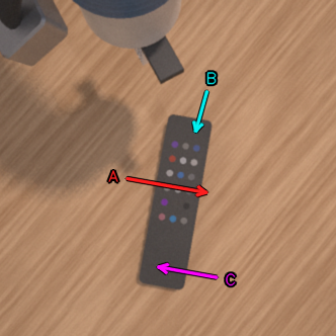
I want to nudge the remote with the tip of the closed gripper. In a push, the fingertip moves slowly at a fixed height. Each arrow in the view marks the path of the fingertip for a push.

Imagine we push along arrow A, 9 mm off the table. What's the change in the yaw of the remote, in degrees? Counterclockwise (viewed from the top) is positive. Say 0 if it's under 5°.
-35
